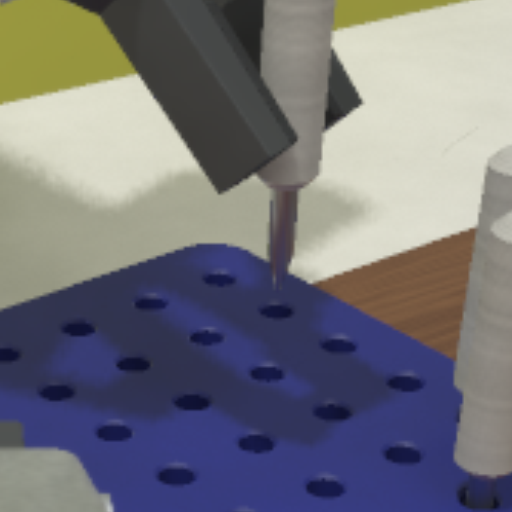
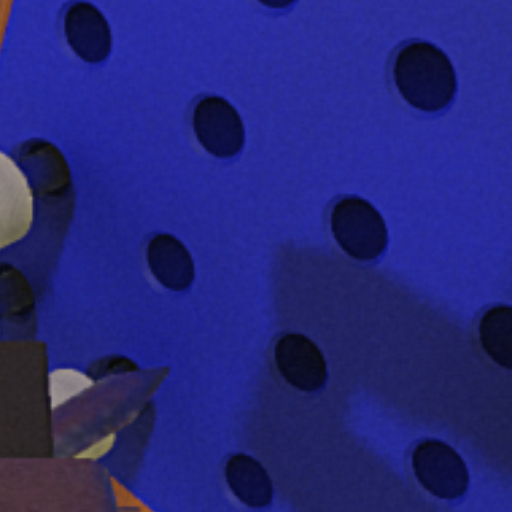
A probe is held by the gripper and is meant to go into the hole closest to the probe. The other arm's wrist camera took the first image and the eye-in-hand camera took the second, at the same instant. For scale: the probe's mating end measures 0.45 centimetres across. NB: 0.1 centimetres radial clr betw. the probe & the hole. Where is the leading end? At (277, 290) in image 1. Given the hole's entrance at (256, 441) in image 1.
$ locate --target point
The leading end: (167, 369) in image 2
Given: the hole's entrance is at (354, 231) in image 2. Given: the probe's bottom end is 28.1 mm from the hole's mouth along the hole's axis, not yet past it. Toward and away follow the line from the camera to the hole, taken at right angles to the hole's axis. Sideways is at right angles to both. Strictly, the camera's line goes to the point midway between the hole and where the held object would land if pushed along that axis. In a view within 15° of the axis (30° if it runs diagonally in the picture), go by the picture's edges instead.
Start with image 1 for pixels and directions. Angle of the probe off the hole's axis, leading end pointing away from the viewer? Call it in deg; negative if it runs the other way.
0
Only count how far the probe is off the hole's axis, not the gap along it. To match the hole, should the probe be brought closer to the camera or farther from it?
Closer
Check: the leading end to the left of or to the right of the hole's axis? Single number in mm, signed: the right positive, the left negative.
+1.5
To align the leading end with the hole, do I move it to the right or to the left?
left
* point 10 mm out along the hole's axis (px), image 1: (260, 391)
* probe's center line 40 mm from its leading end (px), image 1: (296, 52)
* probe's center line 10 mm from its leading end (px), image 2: (93, 414)
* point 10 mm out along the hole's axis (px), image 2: (292, 269)
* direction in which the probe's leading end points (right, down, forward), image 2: [0.69, -0.40, 0.61]
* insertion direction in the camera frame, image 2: [0.69, -0.40, 0.60]
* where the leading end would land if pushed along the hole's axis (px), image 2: (350, 255)
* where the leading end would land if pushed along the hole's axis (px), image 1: (265, 435)
